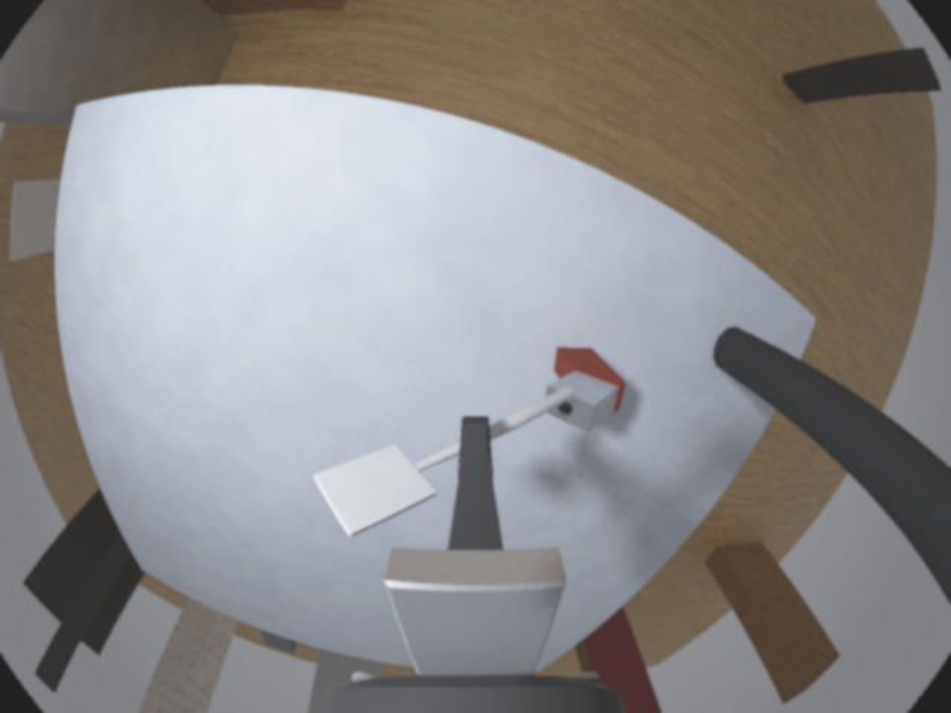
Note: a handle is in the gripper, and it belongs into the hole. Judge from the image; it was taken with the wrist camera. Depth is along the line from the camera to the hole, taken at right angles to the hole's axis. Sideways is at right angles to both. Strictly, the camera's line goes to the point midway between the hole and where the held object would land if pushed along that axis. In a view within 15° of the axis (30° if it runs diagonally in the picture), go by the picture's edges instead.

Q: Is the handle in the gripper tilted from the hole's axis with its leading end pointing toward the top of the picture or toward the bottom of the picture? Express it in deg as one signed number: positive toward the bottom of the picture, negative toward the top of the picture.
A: 1.3
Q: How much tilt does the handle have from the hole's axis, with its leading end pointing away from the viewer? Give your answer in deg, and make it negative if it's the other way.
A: 1.4
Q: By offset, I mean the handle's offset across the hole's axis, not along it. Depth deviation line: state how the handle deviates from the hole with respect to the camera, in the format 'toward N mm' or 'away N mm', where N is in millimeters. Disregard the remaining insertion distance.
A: toward 14.9 mm
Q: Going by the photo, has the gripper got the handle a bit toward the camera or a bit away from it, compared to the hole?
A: A bit toward the camera, 14.9 mm.
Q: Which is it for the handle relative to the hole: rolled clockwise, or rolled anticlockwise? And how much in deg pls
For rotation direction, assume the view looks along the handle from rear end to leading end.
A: Hard to tell from this view: somewhere between 24.0° clockwise and 11.0° anticlockwise. A closer look or another angle would help.
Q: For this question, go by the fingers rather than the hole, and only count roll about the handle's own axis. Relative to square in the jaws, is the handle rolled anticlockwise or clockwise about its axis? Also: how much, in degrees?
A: Unclear from this view: somewhere between 25.0° clockwise and 10.0° anticlockwise. A closer look or another angle would help.
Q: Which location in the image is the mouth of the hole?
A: (565, 407)
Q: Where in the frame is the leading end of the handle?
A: (572, 390)
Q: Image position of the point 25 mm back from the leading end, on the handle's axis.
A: (551, 401)
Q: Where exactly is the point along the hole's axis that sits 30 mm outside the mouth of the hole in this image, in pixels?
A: (540, 423)
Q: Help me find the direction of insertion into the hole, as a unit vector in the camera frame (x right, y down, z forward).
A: [0.71, -0.22, 0.66]
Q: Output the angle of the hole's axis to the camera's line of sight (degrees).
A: 38.4
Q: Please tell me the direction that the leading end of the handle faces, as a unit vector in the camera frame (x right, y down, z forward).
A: [0.71, -0.19, 0.68]
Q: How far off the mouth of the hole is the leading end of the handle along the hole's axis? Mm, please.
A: 3.2 mm
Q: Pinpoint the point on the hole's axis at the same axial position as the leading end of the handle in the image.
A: (562, 409)
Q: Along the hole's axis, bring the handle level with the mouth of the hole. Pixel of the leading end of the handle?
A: (574, 389)
